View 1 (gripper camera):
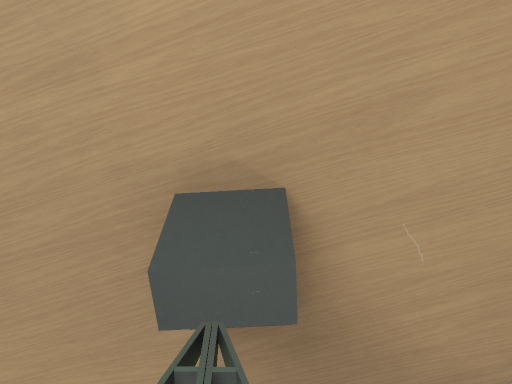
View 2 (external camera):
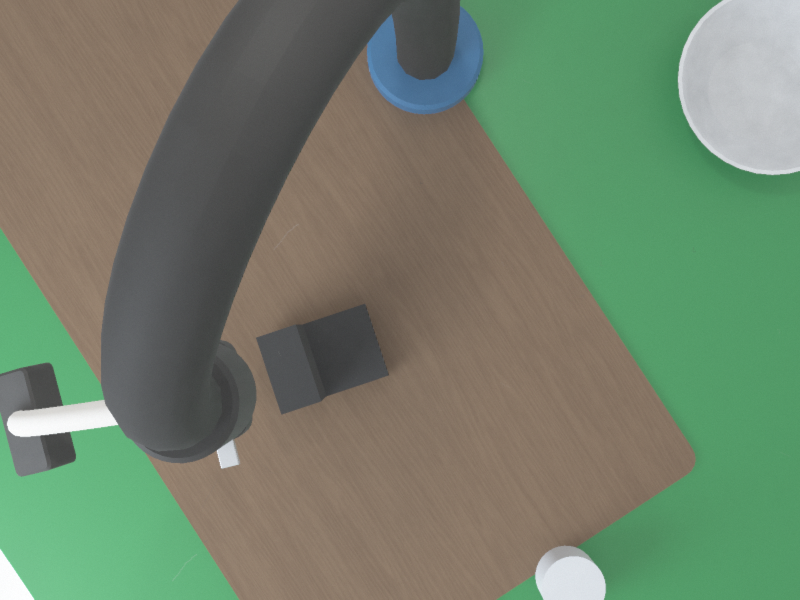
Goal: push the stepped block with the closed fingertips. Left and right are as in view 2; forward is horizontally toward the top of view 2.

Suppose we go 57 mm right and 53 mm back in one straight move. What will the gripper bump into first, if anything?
Nothing
